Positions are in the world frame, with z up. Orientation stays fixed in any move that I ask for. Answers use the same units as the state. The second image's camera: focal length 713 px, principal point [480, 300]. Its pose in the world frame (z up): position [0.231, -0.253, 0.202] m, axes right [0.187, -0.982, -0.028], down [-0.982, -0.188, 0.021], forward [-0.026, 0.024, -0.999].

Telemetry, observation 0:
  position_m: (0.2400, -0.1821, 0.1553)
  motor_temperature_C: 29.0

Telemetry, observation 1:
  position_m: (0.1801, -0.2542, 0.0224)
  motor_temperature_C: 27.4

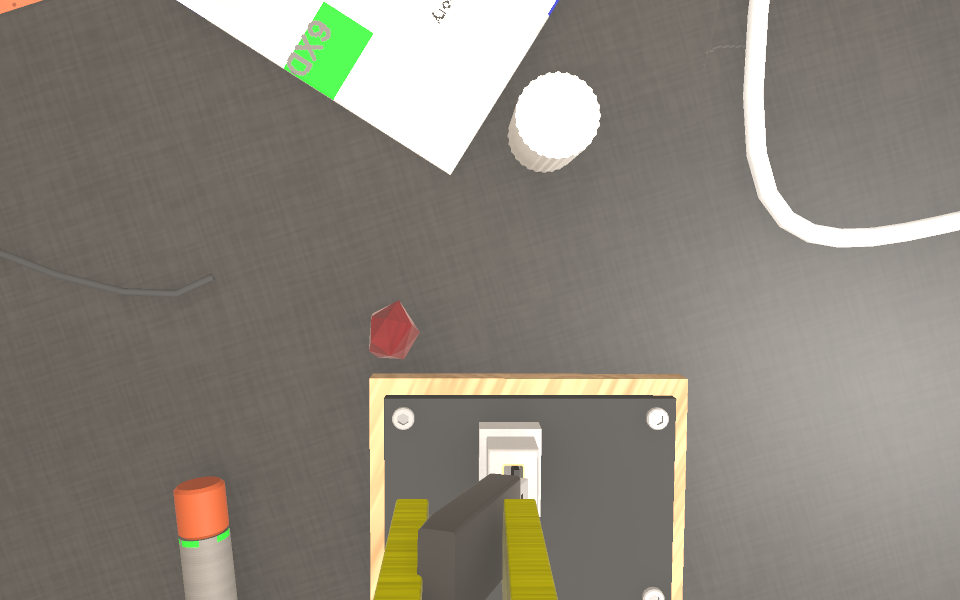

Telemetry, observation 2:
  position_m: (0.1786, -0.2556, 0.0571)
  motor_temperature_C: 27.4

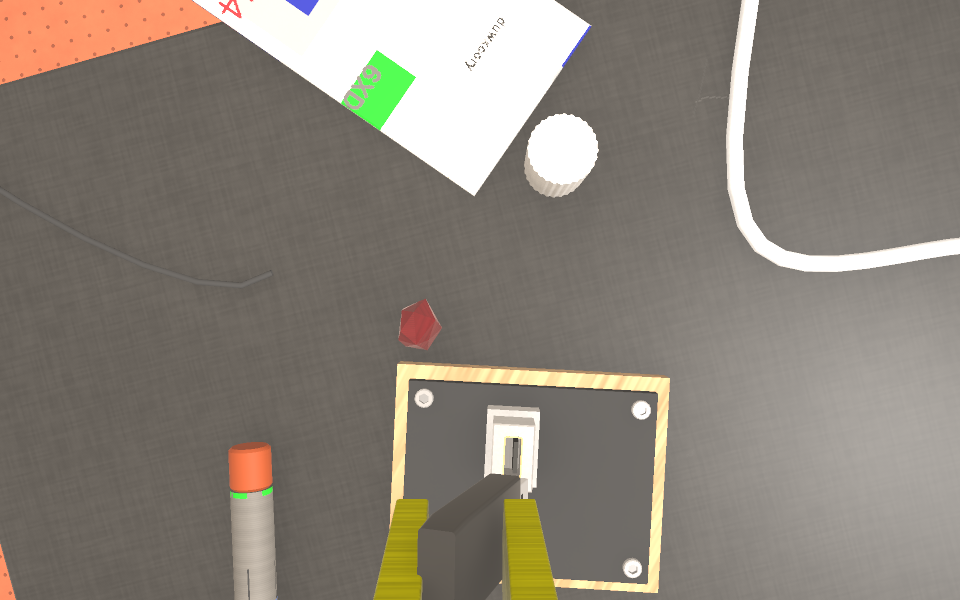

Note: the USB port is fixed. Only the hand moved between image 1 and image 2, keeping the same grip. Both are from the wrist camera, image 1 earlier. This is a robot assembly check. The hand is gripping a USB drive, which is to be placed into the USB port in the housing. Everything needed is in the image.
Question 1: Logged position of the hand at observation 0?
(0.2400, -0.1821, 0.1553)
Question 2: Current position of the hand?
(0.1786, -0.2556, 0.0571)
